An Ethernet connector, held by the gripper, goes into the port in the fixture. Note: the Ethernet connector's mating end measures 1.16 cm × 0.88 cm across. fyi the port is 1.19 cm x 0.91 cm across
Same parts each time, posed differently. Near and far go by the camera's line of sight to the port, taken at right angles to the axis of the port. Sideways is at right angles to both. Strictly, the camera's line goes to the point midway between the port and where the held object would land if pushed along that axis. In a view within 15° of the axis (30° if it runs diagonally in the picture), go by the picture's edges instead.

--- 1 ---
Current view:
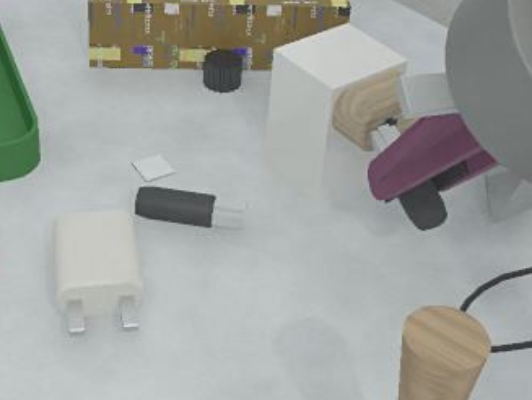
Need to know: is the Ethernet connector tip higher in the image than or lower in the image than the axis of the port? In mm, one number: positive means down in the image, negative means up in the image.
3.2
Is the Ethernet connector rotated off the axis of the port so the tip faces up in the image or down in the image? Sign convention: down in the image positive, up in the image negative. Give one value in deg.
-20
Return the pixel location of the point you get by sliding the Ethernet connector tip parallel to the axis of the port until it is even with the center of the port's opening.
[378, 130]
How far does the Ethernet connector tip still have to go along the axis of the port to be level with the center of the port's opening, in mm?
2.4 mm

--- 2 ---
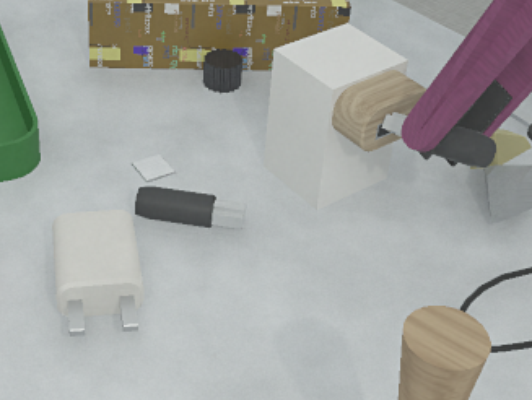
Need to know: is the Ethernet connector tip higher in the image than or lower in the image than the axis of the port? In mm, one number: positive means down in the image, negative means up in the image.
-2.3
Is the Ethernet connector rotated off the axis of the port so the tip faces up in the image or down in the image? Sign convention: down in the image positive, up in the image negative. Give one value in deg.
13
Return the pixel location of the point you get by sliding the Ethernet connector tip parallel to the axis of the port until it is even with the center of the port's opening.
[386, 121]
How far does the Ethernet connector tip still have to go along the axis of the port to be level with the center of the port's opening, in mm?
3.1 mm

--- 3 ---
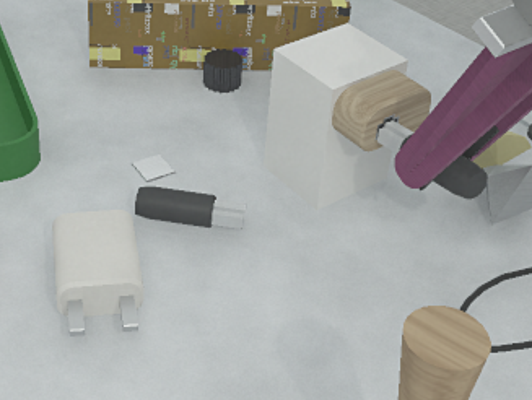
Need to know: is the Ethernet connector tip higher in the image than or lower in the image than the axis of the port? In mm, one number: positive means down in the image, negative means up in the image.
1.7
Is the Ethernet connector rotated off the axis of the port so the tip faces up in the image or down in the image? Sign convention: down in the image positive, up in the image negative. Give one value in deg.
3
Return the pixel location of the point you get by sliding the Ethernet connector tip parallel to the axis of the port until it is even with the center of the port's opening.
[384, 130]
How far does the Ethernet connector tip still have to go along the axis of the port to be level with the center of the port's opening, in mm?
1.5 mm

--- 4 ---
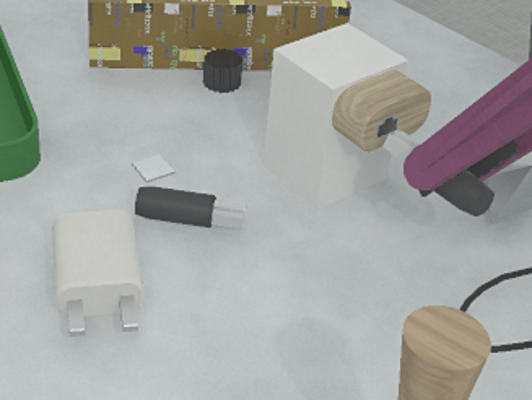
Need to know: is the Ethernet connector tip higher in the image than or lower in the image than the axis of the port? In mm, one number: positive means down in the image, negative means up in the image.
3.4
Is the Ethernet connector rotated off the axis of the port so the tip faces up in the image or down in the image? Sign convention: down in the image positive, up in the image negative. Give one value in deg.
0
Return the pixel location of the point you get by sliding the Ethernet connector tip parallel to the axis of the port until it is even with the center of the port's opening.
[381, 132]
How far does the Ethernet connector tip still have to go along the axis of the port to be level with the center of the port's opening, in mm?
7.6 mm

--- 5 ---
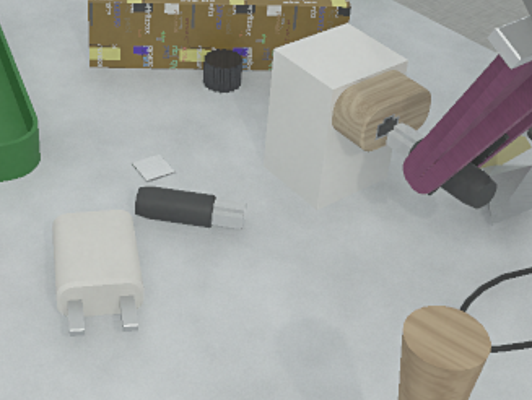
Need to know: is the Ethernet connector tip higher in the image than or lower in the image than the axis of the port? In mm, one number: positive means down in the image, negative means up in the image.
0.0
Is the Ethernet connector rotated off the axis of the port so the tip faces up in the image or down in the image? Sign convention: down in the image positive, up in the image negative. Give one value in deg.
0
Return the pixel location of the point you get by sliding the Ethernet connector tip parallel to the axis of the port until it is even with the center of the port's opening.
[387, 127]
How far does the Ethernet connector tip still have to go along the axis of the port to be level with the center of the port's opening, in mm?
5.6 mm

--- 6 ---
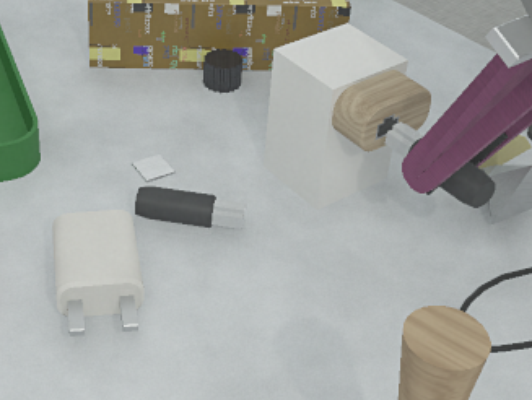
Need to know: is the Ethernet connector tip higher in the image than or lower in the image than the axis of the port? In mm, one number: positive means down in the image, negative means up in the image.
0.0
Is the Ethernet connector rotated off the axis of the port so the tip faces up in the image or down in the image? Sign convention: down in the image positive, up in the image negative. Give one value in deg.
0
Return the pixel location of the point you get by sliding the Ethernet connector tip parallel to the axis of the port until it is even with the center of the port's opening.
[387, 128]
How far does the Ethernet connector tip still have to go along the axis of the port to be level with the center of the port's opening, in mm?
4.9 mm
